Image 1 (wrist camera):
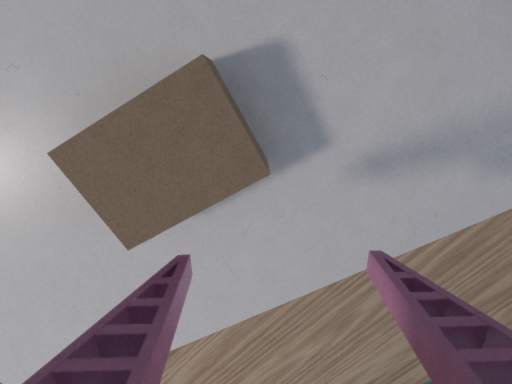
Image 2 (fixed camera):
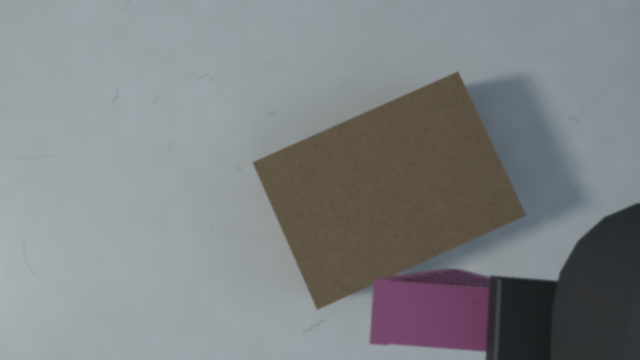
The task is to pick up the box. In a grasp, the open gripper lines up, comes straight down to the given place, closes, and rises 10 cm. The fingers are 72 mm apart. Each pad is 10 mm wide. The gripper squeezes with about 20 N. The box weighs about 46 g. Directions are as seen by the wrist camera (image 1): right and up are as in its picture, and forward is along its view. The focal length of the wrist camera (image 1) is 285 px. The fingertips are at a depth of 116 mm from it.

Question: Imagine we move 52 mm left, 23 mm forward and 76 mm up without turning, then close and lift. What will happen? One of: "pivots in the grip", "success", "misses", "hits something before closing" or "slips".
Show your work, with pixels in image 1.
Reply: Open fingertips: (95, 97) and (242, 95)
Their height above the table: 23 mm
Way in: clear.
The fingers overlap it by 8 mm from their tips.
They meet a corner or a slope.
That's too steep for friction to hold.
Answer: slips
